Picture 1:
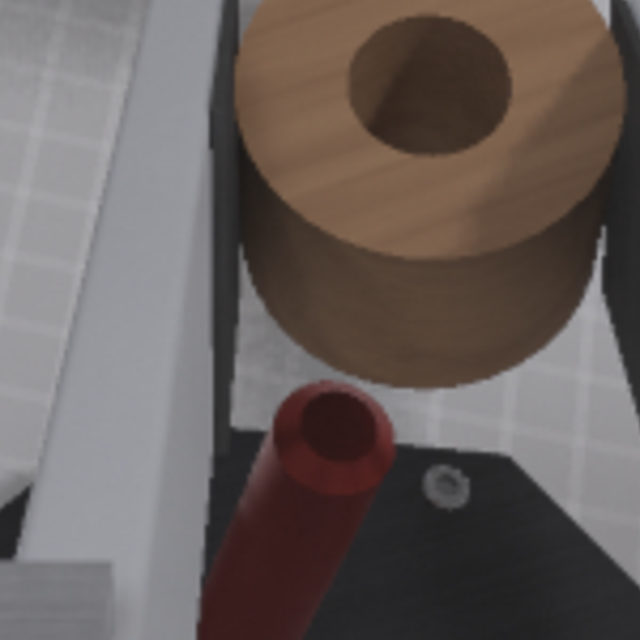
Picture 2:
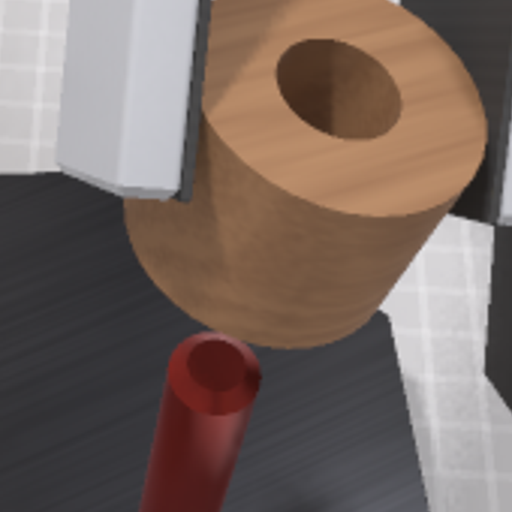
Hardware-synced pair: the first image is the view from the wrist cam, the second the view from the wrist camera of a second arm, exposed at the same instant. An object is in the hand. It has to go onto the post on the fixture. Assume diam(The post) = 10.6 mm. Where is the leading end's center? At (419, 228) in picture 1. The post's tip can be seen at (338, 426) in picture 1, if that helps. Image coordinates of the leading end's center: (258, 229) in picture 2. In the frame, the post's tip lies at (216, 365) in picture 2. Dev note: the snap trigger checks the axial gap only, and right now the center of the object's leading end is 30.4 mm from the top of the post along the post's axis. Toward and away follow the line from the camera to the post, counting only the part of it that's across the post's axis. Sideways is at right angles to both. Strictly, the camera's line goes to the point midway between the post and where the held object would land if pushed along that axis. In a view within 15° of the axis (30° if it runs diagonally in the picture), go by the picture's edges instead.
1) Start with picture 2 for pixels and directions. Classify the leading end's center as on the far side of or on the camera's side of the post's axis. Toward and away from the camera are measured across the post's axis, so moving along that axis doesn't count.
camera's side

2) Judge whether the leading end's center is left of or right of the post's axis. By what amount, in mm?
right, 0.7 mm

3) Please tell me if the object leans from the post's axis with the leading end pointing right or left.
left

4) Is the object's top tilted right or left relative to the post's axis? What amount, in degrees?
right, 10 degrees

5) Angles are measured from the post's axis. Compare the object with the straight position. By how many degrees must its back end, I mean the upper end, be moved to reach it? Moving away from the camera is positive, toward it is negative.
-6°

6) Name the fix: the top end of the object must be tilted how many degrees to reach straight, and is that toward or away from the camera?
6 degrees toward the camera

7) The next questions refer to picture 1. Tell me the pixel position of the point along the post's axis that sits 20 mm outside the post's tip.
(391, 312)

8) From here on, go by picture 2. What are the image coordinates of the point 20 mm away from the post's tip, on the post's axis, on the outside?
(240, 272)

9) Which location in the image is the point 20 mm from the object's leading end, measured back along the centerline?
(336, 93)

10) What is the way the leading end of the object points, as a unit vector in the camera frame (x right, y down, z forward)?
[-0.24, 0.58, 0.78]

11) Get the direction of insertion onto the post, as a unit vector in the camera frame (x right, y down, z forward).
[-0.05, 0.54, 0.84]

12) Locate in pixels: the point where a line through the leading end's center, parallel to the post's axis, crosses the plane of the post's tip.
(219, 377)

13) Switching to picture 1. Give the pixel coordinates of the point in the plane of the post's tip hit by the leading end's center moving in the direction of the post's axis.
(336, 409)
